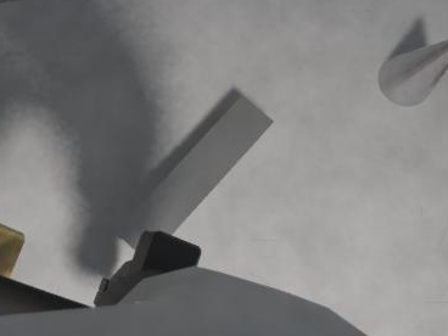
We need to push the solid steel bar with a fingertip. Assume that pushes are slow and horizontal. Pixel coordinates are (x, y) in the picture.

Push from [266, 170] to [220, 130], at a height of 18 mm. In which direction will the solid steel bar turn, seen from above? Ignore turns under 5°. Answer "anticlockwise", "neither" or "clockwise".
anticlockwise
